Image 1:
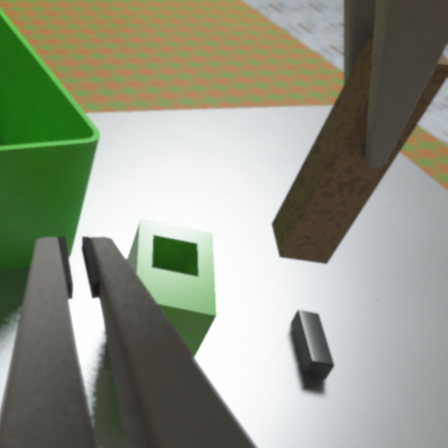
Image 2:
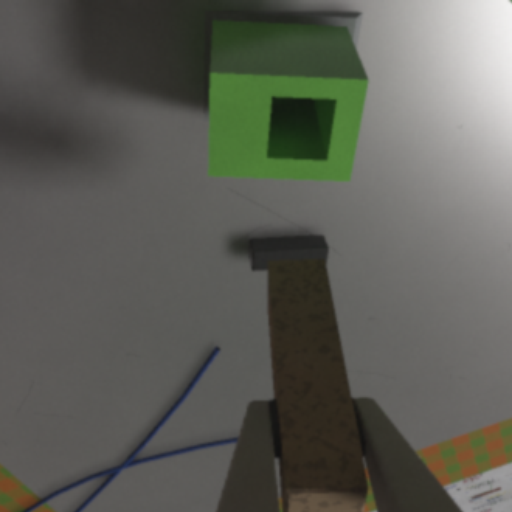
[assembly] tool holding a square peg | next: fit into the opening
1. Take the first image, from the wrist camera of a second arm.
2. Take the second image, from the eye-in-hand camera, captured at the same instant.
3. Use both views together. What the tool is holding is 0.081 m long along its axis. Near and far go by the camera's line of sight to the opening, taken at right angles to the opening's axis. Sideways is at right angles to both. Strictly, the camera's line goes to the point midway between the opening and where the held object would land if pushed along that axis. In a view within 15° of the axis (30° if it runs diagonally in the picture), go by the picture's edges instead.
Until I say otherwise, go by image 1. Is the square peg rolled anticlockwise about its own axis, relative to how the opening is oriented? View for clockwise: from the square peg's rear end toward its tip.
yes

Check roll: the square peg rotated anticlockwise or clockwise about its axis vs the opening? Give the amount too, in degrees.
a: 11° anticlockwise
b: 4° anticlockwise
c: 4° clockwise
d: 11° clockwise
b

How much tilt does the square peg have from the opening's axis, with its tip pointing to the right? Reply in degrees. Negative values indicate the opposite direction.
0

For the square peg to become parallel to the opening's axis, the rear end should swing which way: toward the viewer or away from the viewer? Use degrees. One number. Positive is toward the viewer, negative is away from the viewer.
0

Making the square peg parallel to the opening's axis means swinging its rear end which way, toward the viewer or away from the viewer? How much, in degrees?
0°

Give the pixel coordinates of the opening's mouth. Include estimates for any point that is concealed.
[175, 255]

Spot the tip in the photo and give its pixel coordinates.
[297, 244]

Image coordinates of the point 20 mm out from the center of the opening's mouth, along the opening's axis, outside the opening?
[190, 218]

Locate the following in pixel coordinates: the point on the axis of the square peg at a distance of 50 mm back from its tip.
[361, 135]

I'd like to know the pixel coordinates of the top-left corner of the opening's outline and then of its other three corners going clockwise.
[152, 234], [197, 243], [198, 277], [151, 267]

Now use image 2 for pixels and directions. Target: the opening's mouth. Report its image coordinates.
[300, 129]

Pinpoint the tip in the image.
[295, 281]

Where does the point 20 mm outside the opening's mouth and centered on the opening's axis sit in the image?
[306, 164]

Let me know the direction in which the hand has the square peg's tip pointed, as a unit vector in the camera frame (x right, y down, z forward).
[-0.01, -0.70, 0.72]

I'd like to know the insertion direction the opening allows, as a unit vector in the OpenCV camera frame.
[0.00, -0.70, 0.71]

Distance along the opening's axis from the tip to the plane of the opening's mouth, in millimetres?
16 mm

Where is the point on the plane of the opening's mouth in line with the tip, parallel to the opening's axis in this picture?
[291, 252]

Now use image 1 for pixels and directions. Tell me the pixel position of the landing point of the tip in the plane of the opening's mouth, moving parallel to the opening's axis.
[281, 272]
